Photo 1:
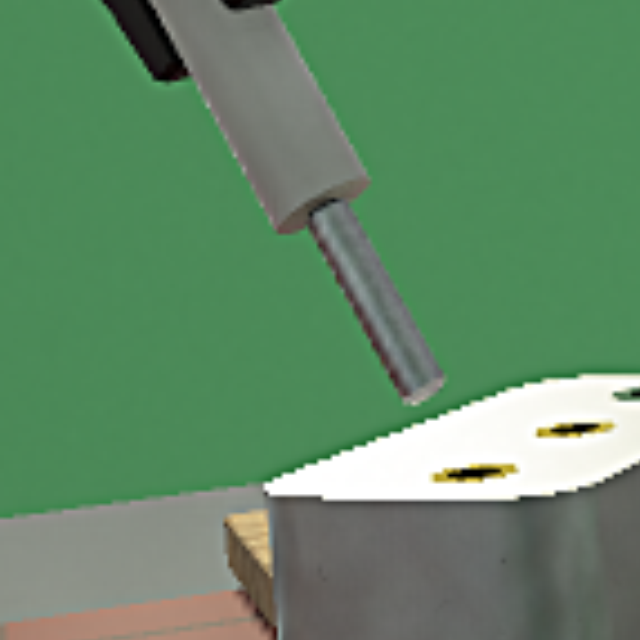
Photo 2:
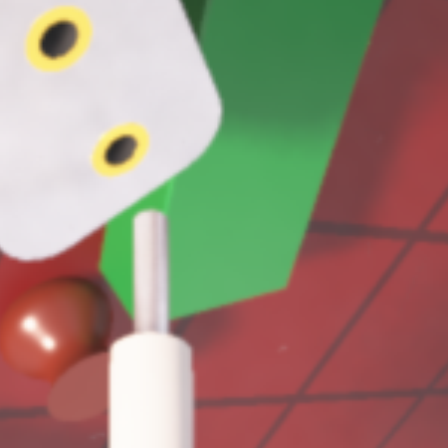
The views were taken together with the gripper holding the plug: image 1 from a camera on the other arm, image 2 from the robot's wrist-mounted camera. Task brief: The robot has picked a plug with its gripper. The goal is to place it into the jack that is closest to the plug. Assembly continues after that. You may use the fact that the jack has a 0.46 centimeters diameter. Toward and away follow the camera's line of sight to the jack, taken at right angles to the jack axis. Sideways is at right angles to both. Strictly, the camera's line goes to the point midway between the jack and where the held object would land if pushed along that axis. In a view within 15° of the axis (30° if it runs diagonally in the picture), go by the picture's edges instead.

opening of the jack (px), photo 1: [473, 473]
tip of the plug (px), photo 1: [427, 395]
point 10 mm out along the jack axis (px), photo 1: [462, 351]
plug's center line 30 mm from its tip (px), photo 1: [257, 85]
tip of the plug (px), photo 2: [151, 217]
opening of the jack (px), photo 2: [120, 150]
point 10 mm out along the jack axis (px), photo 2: [160, 207]
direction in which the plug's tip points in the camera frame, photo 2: [-0.02, -0.94, 0.34]
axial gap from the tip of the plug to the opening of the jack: 7.1 mm
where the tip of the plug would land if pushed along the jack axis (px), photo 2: [123, 177]
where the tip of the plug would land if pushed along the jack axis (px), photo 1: [435, 484]
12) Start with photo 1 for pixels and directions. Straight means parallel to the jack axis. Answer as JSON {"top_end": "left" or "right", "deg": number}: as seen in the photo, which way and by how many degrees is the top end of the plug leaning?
{"top_end": "left", "deg": 24}
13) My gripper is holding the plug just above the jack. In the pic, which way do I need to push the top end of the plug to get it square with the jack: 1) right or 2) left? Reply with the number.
1
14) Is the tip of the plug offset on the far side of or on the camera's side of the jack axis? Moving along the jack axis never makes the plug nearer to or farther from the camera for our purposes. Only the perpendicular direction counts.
camera's side
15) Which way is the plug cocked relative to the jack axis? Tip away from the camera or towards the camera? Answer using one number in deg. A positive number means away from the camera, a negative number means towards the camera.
-16
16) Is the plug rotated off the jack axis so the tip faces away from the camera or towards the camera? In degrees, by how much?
towards, 16°
